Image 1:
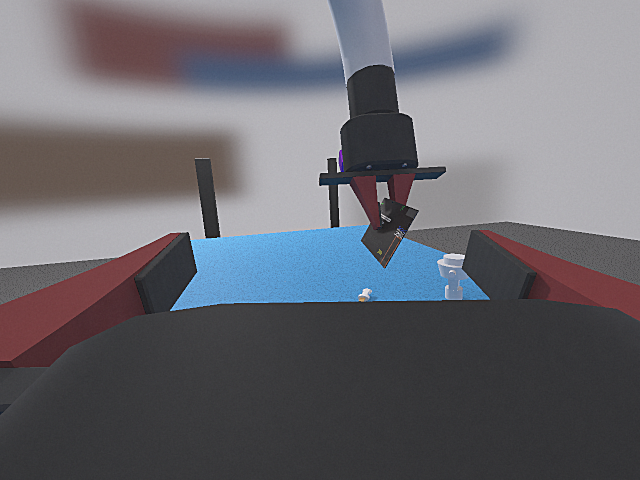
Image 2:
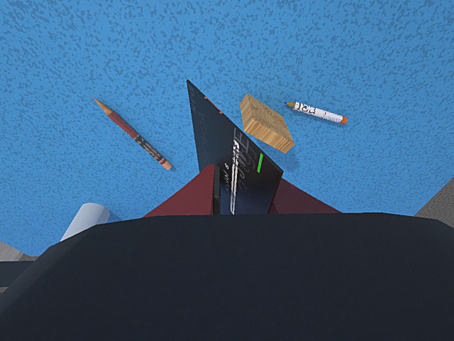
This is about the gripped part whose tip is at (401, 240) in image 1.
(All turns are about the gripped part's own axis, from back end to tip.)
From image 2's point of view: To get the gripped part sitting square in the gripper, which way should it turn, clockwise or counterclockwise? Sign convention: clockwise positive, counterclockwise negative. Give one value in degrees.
+30
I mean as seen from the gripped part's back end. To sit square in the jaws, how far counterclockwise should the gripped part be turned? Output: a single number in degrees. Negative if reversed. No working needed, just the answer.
-30
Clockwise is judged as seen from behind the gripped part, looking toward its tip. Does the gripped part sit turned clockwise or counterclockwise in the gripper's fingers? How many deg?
30° counterclockwise
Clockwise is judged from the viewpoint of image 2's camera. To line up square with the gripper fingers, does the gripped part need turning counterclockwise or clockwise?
Clockwise
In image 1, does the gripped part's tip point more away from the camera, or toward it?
Toward
